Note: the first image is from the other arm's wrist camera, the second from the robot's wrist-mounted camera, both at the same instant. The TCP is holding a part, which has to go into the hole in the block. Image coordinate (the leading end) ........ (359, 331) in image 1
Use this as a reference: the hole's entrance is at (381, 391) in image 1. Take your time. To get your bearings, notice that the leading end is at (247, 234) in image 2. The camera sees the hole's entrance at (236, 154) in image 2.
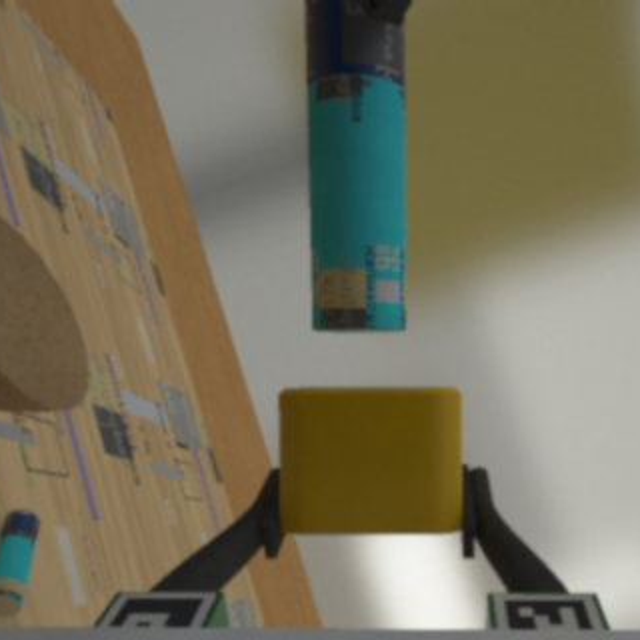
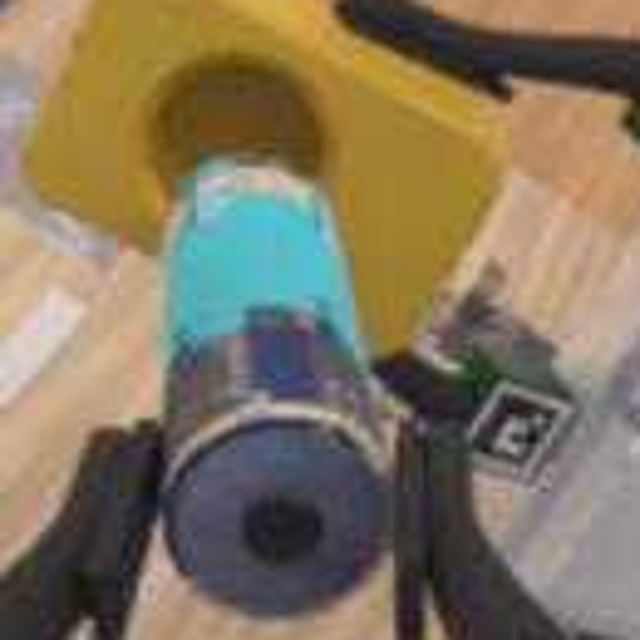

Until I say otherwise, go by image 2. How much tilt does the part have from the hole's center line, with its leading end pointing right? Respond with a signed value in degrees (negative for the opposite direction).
-5
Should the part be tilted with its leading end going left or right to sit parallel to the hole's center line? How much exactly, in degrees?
right, 5°
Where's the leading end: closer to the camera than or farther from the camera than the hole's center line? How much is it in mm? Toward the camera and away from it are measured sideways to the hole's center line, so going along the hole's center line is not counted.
farther, 5.9 mm
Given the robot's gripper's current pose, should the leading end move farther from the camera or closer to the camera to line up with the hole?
closer
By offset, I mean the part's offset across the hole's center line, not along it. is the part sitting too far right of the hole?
yes
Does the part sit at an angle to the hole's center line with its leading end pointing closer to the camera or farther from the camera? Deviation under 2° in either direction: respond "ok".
ok
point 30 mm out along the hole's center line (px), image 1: (380, 261)
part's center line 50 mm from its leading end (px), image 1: (356, 94)
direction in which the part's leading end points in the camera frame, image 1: [0.00, 0.99, 0.17]
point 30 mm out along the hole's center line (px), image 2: (223, 229)
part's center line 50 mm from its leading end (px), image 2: (269, 419)
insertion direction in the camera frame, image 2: [0.01, -0.44, 0.90]
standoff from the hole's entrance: 13.4 mm
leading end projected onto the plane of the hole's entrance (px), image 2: (252, 201)
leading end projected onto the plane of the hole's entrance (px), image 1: (359, 391)
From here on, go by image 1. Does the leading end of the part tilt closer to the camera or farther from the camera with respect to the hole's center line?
farther
